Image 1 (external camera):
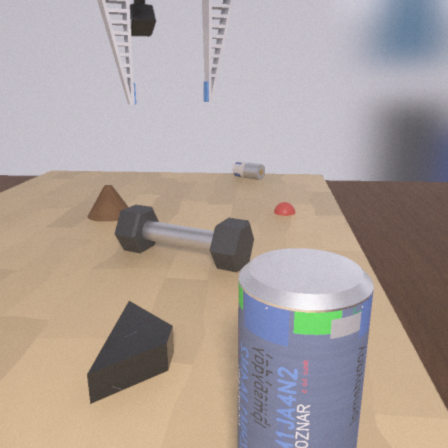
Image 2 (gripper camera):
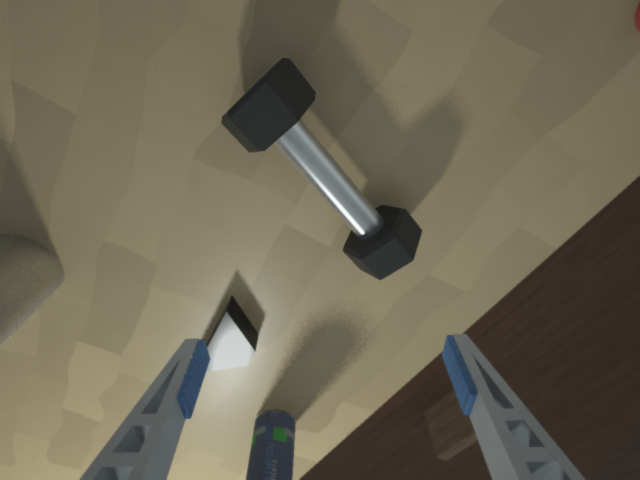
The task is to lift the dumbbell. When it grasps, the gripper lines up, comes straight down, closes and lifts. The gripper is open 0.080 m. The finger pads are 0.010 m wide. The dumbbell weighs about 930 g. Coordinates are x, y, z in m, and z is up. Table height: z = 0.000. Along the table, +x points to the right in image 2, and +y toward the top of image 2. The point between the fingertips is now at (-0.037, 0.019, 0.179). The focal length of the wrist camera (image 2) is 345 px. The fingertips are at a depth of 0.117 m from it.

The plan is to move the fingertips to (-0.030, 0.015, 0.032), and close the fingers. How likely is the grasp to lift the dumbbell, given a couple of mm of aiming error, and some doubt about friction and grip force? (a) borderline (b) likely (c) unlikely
c

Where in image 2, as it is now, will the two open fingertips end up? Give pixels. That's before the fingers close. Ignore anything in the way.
(275, 185) and (389, 182)

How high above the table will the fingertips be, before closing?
0.032 m
